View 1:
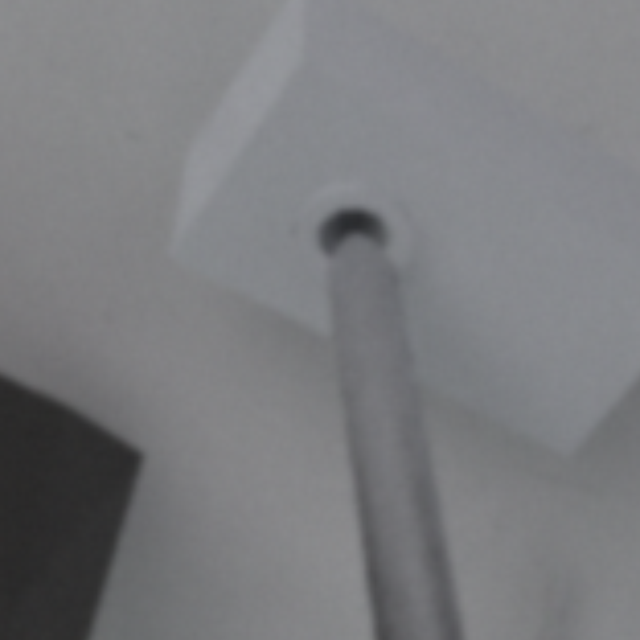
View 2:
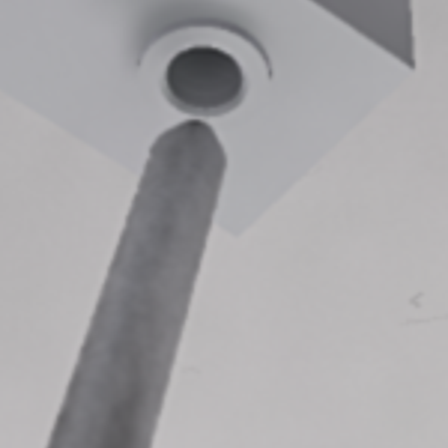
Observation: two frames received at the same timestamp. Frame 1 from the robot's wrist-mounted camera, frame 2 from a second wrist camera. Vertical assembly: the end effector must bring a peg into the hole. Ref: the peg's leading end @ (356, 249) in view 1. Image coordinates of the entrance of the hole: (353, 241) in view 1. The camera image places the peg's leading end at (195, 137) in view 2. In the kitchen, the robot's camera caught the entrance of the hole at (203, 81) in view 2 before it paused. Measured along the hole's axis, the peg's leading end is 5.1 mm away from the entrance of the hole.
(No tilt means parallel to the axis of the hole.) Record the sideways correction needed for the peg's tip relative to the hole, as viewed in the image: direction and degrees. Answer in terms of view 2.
Left, 6°
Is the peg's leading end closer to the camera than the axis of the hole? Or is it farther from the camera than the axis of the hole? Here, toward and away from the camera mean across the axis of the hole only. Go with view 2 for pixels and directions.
Farther
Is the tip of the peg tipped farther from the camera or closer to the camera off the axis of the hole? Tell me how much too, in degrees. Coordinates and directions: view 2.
Farther, 8 degrees
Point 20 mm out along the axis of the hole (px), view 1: (355, 360)
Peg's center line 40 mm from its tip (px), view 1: (411, 588)
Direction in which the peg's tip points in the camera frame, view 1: [-0.19, -0.65, 0.73]
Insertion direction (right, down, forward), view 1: [-0.10, -0.54, 0.83]
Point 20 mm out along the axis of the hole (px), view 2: (187, 232)
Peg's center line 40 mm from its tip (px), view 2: (103, 433)
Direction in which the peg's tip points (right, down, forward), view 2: [0.19, -0.42, 0.89]
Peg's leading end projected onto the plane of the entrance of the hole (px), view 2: (199, 101)
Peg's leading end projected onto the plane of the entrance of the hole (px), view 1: (355, 221)
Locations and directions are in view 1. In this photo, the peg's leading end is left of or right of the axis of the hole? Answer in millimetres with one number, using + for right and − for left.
0.2
